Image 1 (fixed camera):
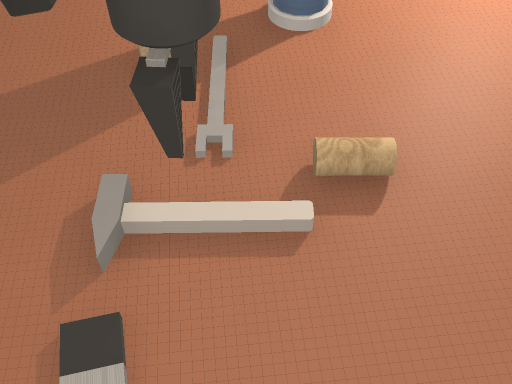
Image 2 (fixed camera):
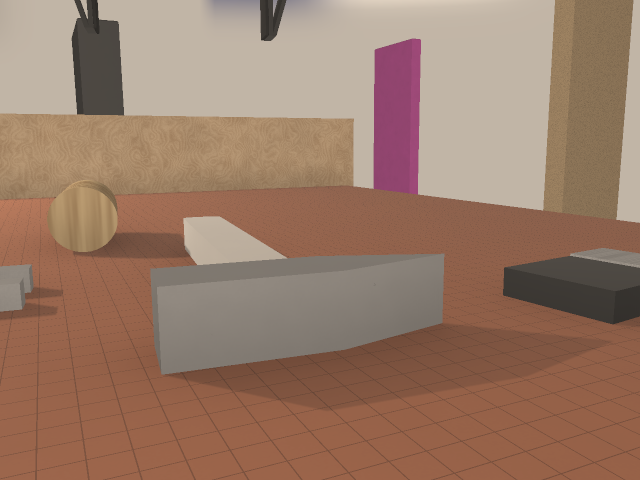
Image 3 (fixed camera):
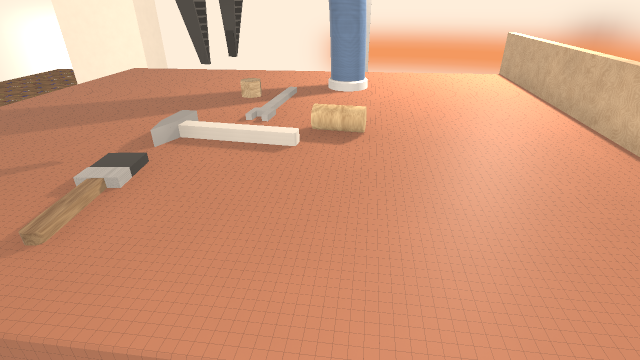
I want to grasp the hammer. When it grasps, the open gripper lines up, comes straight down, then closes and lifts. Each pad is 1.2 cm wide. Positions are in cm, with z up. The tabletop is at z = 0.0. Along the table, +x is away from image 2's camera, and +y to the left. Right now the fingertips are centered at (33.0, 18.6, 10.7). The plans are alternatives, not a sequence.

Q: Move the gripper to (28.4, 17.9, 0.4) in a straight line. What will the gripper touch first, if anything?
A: The hammer

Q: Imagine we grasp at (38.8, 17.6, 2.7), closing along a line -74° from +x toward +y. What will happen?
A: The fingers miss it, and close on air.
